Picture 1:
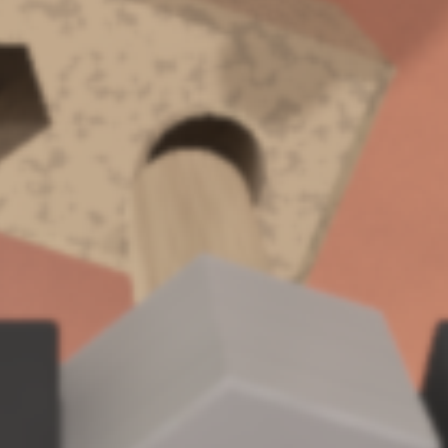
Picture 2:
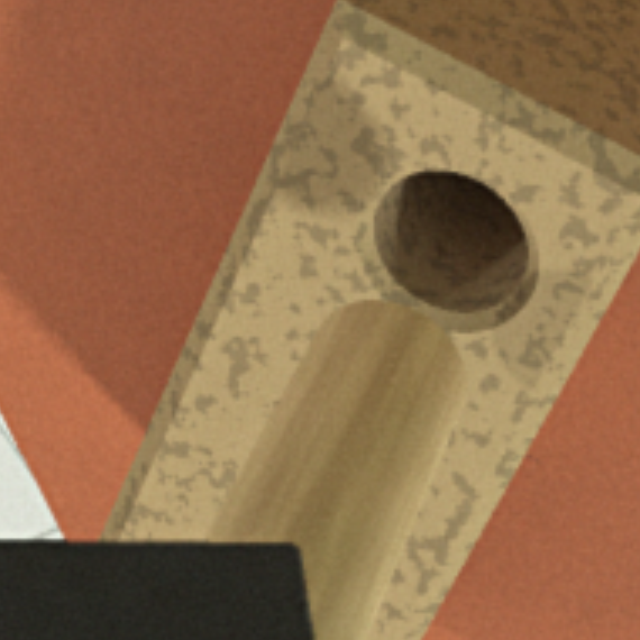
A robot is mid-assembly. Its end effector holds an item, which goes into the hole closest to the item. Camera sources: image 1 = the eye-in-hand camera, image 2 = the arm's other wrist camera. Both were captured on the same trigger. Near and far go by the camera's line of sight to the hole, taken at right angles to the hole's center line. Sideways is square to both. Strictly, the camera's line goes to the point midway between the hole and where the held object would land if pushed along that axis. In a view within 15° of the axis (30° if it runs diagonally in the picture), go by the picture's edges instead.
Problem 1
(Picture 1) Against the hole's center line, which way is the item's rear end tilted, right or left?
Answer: left
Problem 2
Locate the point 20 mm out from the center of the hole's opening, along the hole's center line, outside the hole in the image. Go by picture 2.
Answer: [364, 386]
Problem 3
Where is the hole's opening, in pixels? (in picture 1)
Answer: [207, 176]
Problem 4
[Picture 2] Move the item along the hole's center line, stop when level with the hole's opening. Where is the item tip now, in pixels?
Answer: [438, 282]
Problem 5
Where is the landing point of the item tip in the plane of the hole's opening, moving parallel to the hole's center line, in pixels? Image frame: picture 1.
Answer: [176, 173]
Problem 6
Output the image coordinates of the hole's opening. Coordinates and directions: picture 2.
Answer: [445, 248]
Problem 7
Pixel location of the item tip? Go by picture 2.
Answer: [392, 361]
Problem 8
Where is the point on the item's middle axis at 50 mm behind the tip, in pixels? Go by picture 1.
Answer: [234, 444]
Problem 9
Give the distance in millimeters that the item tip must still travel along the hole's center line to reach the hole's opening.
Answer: 11.9 mm
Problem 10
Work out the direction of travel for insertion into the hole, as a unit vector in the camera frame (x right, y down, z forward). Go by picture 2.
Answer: [0.43, -0.32, 0.84]
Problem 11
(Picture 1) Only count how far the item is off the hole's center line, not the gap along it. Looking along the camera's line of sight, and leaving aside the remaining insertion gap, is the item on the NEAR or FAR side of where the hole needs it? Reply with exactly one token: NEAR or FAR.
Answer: NEAR
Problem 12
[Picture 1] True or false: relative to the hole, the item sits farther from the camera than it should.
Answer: False
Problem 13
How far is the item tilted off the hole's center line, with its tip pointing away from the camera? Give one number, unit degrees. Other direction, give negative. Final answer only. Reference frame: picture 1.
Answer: -2
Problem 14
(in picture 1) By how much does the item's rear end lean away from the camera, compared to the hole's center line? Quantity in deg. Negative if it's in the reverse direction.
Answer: 2
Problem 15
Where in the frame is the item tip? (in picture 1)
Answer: [187, 207]
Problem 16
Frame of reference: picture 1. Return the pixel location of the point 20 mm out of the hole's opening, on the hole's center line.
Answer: [229, 236]
